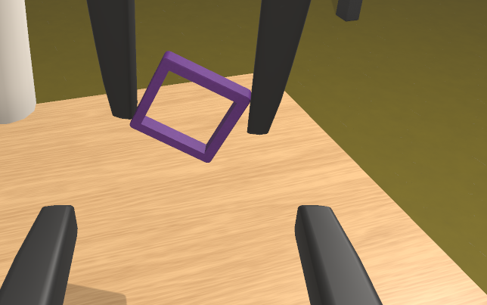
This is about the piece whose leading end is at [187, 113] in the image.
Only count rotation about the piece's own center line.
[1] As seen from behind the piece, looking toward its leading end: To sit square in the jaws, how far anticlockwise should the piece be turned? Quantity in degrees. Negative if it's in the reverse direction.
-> -23
